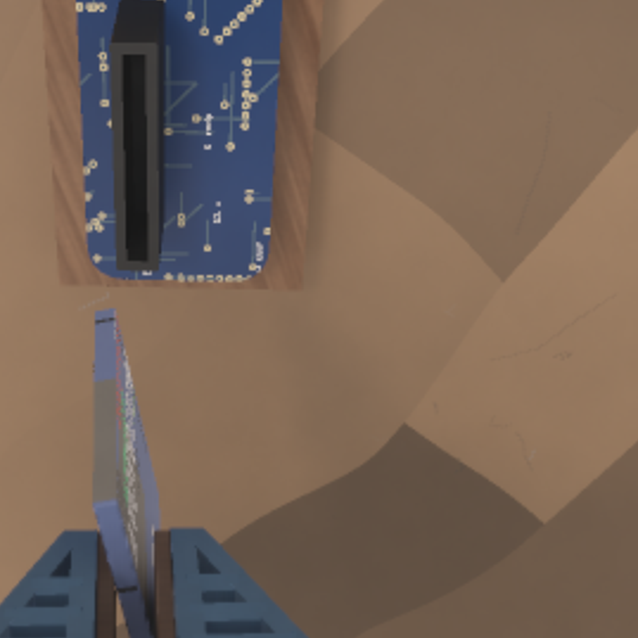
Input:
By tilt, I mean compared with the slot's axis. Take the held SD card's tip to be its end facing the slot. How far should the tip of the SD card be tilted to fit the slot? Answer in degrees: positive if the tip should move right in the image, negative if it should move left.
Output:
+5°

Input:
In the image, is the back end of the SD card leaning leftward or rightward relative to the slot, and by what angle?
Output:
Rightward, 5°

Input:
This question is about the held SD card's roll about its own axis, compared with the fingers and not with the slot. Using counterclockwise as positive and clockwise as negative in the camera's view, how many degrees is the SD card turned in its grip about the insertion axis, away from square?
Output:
+10°

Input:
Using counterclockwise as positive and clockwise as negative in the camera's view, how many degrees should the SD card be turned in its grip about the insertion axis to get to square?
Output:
-10°

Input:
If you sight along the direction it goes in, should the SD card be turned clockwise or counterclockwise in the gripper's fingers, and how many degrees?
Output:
Clockwise, 10 degrees

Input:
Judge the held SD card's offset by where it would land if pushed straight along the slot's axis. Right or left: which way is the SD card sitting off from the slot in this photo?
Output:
right

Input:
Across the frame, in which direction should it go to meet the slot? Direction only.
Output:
left

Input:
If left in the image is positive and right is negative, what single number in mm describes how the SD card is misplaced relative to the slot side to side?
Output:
-3 mm

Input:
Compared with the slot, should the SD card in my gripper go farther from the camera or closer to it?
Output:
It should go closer to the camera.

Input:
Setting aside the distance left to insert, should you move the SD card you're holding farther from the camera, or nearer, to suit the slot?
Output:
Nearer

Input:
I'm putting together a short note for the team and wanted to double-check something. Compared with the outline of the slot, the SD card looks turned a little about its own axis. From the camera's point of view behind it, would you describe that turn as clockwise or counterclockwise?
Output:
Counterclockwise
